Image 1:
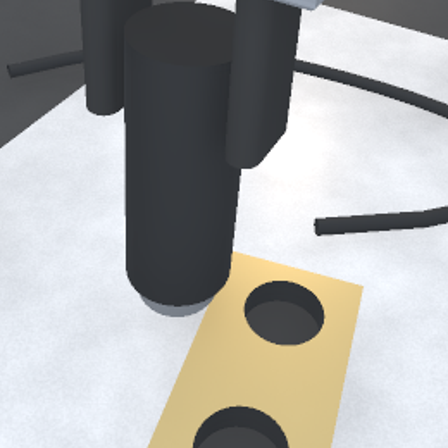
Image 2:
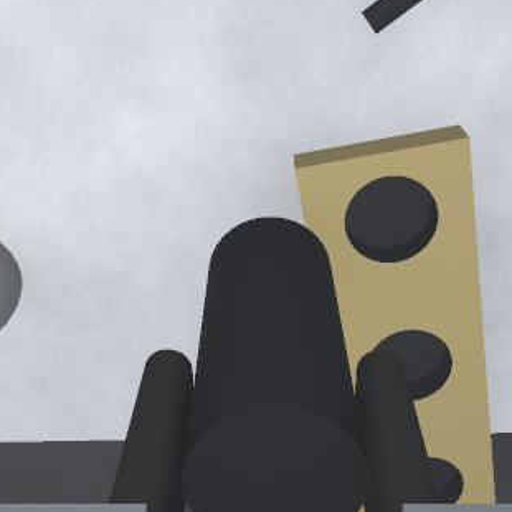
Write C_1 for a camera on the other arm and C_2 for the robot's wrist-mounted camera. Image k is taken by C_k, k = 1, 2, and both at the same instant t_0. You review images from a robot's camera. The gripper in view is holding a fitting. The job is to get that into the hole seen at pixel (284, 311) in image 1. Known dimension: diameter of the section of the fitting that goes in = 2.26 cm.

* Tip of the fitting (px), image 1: (177, 286)
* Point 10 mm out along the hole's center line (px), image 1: (288, 287)
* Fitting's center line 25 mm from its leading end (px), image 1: (180, 223)
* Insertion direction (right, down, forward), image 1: [-0.09, 0.82, 0.56]
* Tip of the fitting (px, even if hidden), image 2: (269, 257)
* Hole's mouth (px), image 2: (391, 220)
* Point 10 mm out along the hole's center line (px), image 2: (397, 236)
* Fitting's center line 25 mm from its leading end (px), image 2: (270, 305)
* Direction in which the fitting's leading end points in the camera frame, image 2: [-0.02, -0.47, 0.88]
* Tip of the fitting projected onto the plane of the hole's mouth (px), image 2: (269, 254)
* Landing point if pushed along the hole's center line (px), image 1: (177, 291)

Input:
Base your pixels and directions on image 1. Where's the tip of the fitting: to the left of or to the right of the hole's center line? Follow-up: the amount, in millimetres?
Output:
Left, 31.0 mm

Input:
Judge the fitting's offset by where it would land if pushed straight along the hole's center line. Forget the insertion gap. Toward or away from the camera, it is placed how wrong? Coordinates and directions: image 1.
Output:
Too far away from the camera

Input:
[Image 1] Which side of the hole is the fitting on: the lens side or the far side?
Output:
the far side

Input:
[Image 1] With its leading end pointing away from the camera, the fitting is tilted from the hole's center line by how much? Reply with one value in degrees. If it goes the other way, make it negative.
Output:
0
